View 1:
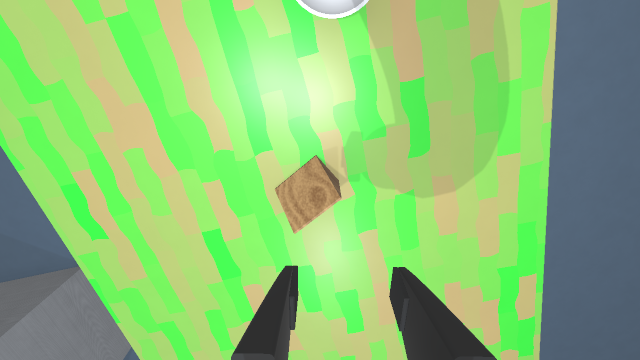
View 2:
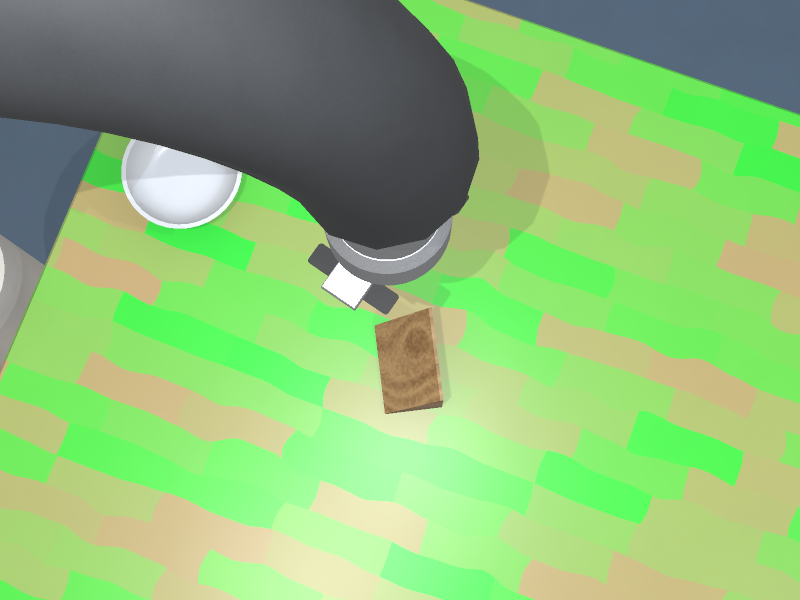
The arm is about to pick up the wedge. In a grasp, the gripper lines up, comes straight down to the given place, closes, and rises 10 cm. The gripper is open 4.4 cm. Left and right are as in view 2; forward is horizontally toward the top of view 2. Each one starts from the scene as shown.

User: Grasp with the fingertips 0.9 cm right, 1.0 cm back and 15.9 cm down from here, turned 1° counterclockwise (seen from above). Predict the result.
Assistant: It slips out of the fingers as they lift.

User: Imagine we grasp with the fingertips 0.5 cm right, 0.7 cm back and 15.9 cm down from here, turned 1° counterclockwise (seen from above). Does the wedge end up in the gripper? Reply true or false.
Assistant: false

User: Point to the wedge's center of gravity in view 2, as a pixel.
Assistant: [416, 362]
